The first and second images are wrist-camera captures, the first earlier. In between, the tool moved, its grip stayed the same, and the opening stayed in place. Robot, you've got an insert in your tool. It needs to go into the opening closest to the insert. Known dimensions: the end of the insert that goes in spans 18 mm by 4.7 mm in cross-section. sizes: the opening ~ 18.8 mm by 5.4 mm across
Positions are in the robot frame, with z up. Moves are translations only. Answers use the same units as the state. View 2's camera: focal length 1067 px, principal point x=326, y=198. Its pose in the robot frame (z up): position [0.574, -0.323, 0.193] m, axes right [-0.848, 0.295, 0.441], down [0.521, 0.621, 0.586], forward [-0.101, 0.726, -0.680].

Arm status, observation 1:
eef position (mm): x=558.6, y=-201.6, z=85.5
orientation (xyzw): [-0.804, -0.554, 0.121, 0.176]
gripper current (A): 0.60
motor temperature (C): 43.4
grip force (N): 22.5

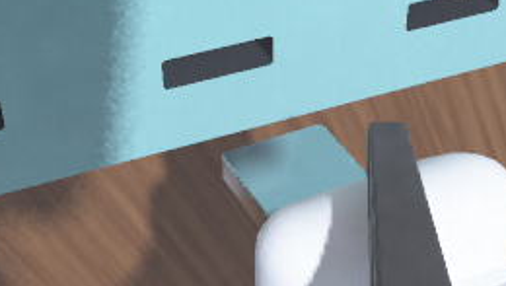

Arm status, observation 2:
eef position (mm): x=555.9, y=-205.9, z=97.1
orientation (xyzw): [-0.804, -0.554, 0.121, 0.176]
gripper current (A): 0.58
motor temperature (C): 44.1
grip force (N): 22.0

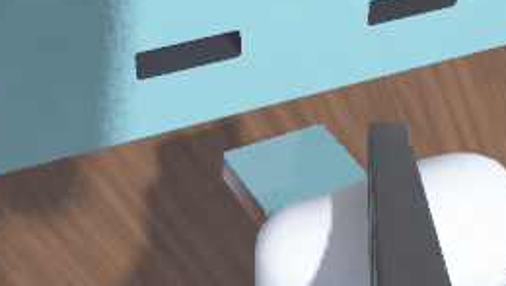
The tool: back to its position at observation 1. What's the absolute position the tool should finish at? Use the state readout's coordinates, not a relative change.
x=558.6, y=-201.6, z=85.5

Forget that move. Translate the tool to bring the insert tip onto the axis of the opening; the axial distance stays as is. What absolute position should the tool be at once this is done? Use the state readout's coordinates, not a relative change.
x=558.6, y=-213.0, z=97.1

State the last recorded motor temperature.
44.1 C
